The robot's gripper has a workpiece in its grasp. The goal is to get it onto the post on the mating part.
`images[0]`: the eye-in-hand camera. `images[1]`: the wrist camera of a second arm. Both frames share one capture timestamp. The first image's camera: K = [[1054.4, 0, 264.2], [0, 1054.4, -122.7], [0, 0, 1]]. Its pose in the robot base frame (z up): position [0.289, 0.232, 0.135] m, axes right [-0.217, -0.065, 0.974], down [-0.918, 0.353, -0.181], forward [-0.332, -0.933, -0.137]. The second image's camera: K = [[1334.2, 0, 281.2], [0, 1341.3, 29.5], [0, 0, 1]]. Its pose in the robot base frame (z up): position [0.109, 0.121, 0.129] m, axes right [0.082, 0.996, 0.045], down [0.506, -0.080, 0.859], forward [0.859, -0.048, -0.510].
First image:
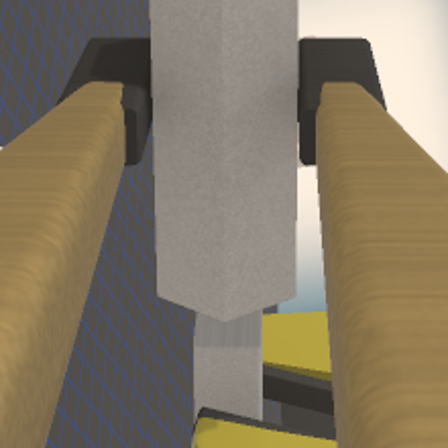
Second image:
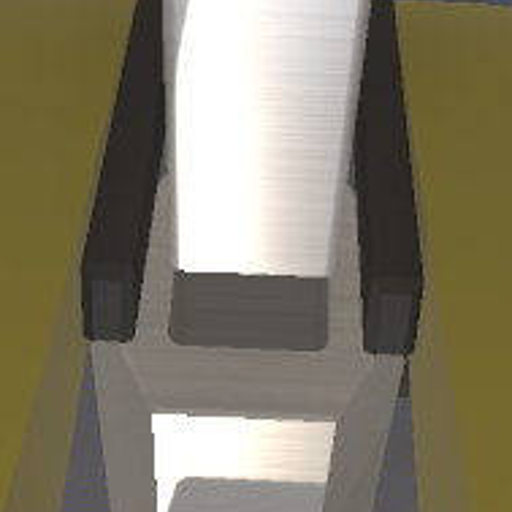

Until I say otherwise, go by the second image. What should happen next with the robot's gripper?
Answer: It's lined up and straight, so push it straight on.
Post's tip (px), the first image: (228, 325)
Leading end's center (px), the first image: (228, 274)
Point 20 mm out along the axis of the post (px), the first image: (227, 197)
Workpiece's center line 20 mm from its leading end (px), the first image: (227, 143)
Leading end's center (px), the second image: (251, 278)
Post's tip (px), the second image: (256, 204)
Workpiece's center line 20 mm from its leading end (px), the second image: (244, 425)
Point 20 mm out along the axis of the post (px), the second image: (247, 371)
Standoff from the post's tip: 8.0 mm
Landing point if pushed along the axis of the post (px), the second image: (255, 205)
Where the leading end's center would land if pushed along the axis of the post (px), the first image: (228, 324)
